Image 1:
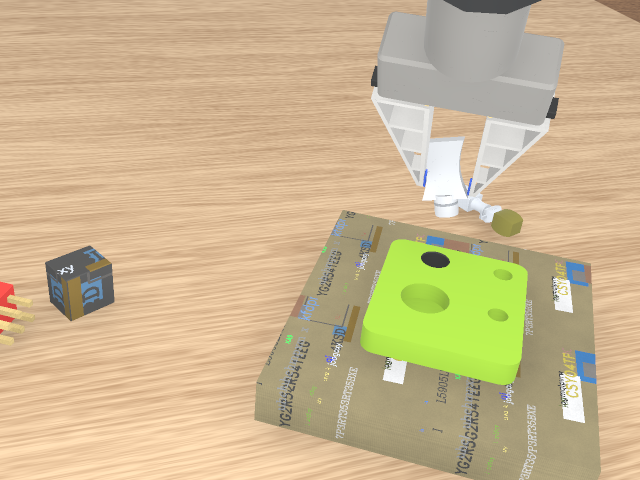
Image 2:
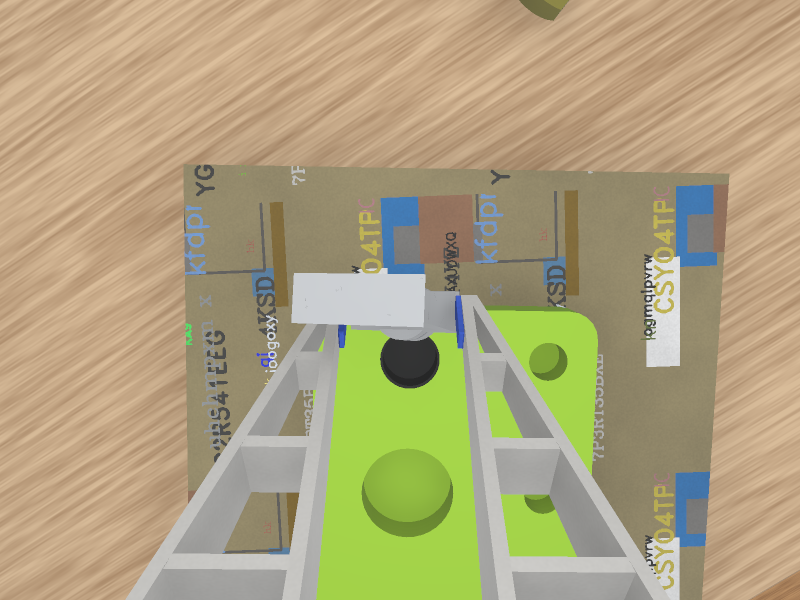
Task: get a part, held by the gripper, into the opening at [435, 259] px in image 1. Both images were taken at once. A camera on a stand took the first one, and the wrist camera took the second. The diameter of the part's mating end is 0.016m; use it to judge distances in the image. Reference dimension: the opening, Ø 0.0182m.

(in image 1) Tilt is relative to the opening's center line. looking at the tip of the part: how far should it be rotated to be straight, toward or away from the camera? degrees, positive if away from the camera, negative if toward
+11°
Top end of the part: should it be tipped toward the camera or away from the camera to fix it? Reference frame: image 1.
toward
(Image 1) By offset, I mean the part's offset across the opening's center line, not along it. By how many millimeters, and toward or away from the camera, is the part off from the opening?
18.4 mm away from the camera.
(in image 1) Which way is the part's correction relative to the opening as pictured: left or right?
Left
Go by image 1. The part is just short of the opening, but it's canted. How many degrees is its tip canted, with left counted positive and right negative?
-15°
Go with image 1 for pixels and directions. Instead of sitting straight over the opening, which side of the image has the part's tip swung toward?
Right
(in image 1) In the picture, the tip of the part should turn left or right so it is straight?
left
